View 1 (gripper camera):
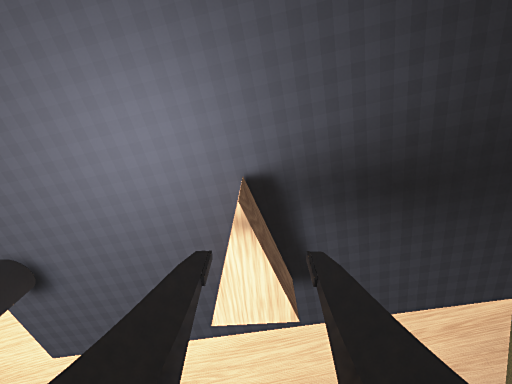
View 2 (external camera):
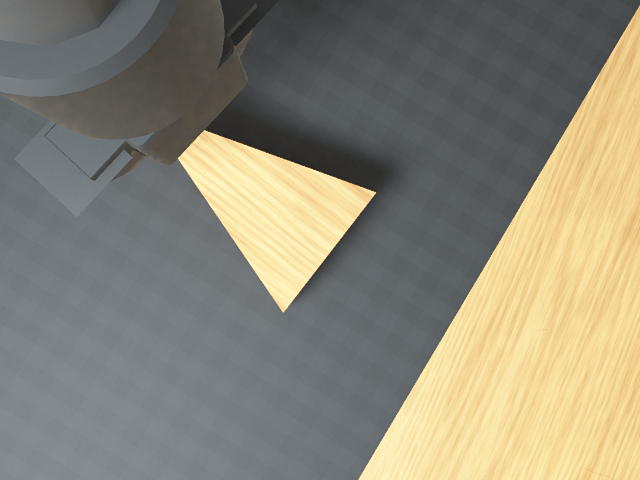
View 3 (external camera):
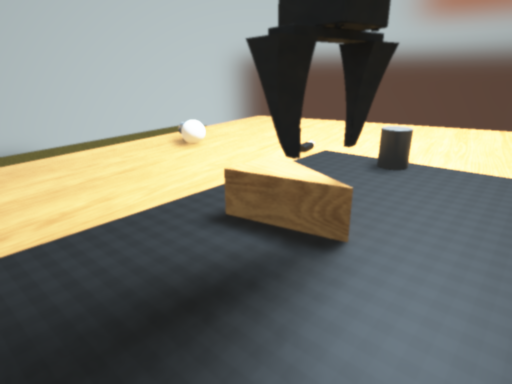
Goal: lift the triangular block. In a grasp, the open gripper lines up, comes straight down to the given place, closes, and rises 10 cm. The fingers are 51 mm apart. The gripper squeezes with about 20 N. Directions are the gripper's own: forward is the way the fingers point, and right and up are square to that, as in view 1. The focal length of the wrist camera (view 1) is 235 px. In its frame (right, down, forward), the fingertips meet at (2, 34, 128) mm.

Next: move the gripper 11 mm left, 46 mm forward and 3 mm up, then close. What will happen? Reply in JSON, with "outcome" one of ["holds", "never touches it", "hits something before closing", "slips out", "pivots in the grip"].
{"outcome": "holds"}

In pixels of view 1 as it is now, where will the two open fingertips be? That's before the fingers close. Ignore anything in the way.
(208, 208) and (279, 208)

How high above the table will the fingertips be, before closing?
24 mm

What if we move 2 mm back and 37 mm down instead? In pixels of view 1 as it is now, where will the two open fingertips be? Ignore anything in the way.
(216, 304) and (301, 305)

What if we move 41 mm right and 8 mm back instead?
(289, 264) and (390, 265)

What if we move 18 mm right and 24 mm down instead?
(246, 286) and (333, 287)

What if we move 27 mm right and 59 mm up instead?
(263, 147) and (379, 147)
